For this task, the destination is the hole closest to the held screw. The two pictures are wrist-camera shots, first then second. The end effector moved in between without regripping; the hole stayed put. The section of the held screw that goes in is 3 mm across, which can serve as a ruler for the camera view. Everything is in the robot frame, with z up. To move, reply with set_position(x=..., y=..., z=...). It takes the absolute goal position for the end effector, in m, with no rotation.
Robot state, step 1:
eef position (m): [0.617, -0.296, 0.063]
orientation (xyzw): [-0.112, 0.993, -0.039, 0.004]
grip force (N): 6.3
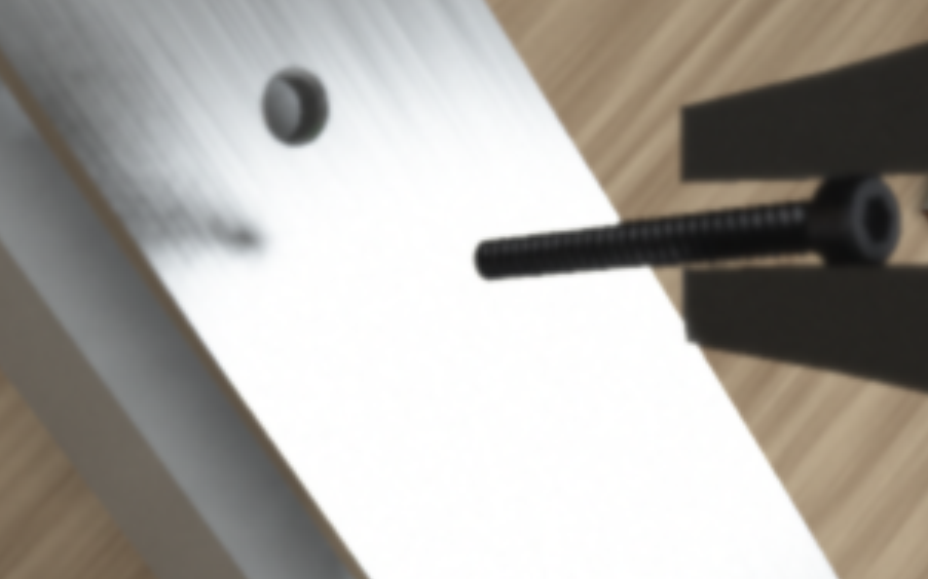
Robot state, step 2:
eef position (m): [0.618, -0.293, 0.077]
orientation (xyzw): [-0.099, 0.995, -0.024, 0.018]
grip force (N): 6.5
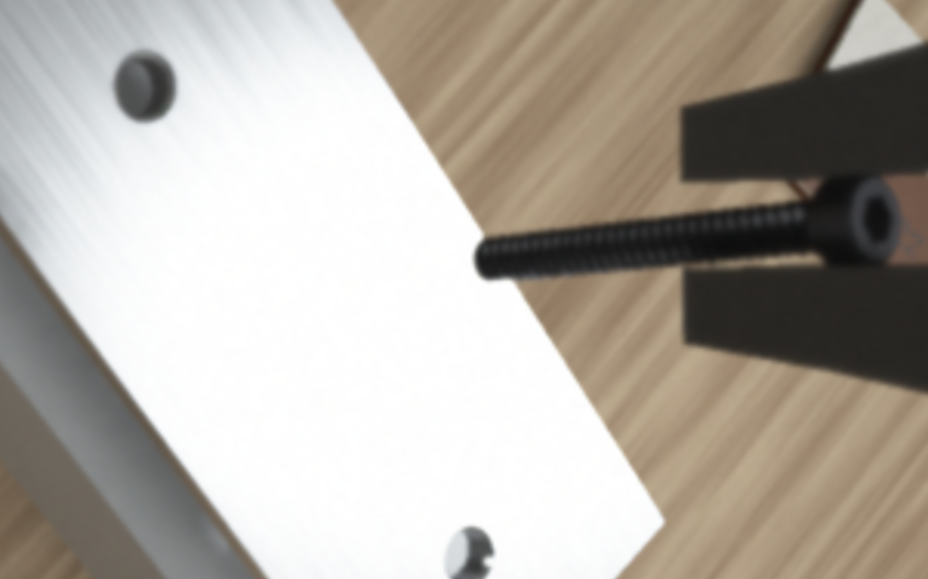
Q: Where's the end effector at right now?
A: [0.618, -0.293, 0.077]
